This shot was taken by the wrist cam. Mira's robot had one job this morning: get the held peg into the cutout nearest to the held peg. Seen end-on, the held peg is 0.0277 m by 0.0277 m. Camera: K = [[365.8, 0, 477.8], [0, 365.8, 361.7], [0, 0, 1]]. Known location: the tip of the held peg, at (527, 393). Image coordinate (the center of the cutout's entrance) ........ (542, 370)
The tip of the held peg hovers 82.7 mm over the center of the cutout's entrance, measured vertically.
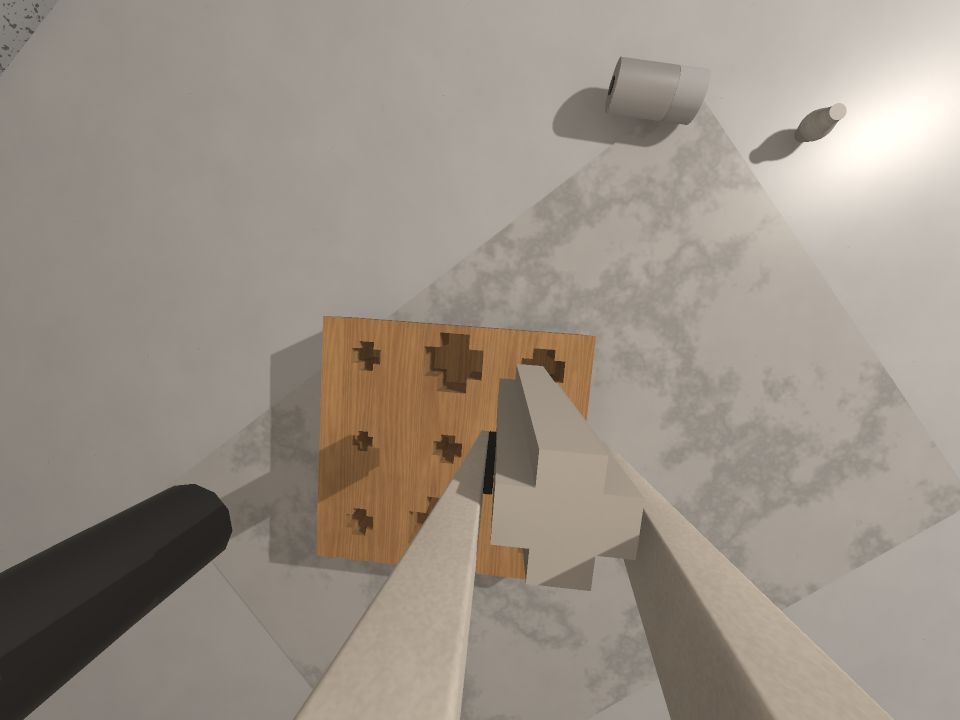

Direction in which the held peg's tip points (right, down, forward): [0.06, -0.14, 0.99]
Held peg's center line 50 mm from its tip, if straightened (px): (536, 420)
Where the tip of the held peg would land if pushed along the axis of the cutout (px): (519, 371)
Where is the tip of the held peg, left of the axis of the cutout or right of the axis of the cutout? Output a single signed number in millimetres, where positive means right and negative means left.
-16
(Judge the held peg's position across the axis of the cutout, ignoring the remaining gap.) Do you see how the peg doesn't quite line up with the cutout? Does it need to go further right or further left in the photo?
It needs to go further right.
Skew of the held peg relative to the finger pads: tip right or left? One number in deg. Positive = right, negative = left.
-0.4
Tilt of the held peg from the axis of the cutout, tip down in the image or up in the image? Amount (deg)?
Up, 2.2°
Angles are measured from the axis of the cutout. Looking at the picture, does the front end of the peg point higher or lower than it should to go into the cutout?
higher
